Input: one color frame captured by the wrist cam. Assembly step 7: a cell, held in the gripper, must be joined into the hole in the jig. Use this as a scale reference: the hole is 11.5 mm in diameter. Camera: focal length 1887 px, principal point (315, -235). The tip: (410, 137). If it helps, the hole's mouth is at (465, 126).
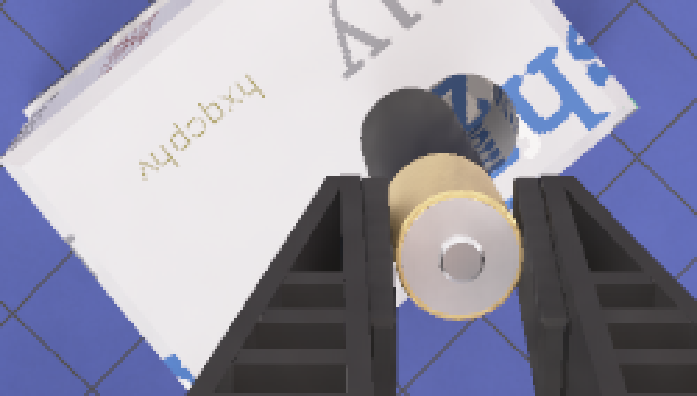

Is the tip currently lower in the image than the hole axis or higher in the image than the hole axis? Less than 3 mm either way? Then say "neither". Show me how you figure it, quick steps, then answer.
Tip at (410, 137), hole at (465, 126)
Gap along the axis ≈ 7.7 mm
Pushed straight in, it lands at (405, 123)
Its miss has a component of 3.7 px up in the image
Scale that way ≈ 9.31 px/mm
Offset = 3.7 / 9.31 = 0.4 mm
So: neither

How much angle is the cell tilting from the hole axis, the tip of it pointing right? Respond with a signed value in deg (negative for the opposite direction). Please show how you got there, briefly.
Tip at (410, 137)
30 mm back along its center line: (441, 212)
If it were straight, that would be at (434, 205)
The difference has a component of 7.2 px right
At about 11.42 px/mm, that's 7.2 / 11.42 = 0.6 mm
Its tail end leans asin(0.6 / 30) = 1° that way, so its tip points left
So: -1

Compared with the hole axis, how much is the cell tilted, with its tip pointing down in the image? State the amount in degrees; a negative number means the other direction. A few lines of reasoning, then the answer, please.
Tip at (410, 137)
30 mm back along its center line: (441, 212)
If it were straight, that would be at (434, 205)
The difference has a component of 6.7 px down in the image
At about 11.44 px/mm, that's 6.7 / 11.44 = 0.6 mm
Its tail end leans asin(0.6 / 30) = 1° that way, so its tip points up in the image
So: -1

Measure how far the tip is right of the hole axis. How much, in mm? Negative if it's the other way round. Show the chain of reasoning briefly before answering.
Tip at (410, 137), hole at (465, 126)
Gap along the axis ≈ 7.7 mm
Pushed straight in, it lands at (405, 123)
Its miss has a component of 59.9 px left
Scale that way ≈ 9.29 px/mm
Offset = 59.9 / 9.29 = 6.4 mm
So: -6.4

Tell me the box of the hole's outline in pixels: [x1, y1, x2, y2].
[412, 73, 518, 180]

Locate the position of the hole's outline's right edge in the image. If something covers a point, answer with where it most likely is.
(518, 126)

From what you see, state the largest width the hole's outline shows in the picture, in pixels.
106

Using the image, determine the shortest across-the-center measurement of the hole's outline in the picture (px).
105

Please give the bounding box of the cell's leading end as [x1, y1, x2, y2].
[361, 89, 459, 186]

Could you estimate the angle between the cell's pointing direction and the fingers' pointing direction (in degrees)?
18

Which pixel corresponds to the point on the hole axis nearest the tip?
(472, 141)

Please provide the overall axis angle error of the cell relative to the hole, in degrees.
2
